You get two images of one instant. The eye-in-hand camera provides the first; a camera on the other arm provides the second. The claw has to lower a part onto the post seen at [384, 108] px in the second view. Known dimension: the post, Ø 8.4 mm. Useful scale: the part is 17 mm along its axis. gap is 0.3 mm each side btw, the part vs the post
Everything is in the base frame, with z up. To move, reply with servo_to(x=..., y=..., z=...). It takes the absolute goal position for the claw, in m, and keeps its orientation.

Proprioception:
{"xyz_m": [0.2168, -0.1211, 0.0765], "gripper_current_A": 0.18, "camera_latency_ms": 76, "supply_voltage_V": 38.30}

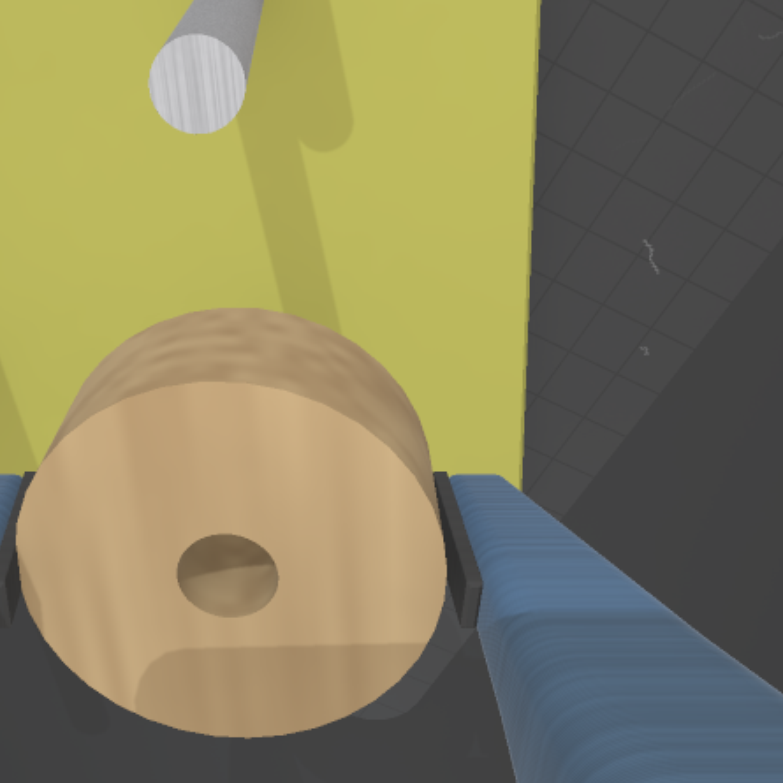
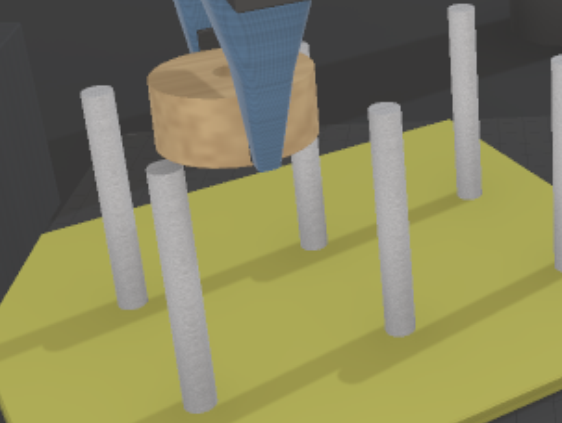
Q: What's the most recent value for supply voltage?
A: 38.30 V
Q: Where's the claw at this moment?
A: [0.2168, -0.1211, 0.0765]
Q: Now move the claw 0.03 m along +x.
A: servo_to(x=0.2468, y=-0.1211, z=0.0765)
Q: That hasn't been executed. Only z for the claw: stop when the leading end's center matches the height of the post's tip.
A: servo_to(x=0.2168, y=-0.1211, z=0.0738)
